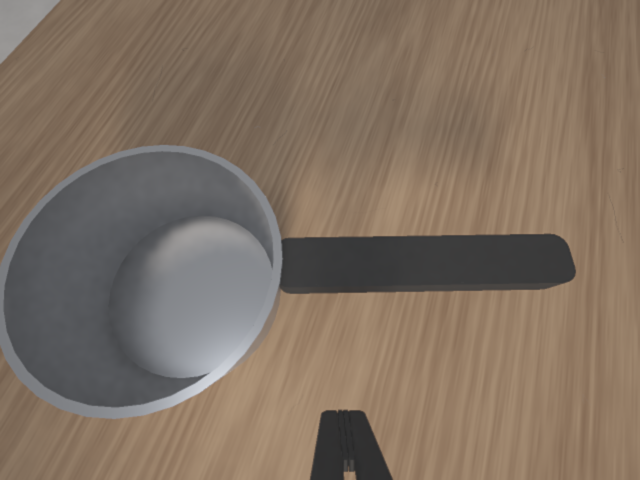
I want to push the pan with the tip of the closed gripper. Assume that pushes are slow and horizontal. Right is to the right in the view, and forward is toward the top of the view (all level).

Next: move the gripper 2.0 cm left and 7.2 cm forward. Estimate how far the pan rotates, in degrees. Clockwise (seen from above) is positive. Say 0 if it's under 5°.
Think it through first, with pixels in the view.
The push goes from [342, 414] to [296, 239].
In the view, it goes mostly up.
The center of mass is at [196, 281]. Projected to the push's height, it's at [178, 269].
The push's line passes right of the center of mass.
Pushing up, right of the center of mass, turns it counterclockwise.
Answer: -20

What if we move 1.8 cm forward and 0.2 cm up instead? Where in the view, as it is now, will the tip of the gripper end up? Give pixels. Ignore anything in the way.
[342, 365]

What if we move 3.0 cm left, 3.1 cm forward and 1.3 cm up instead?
[265, 328]
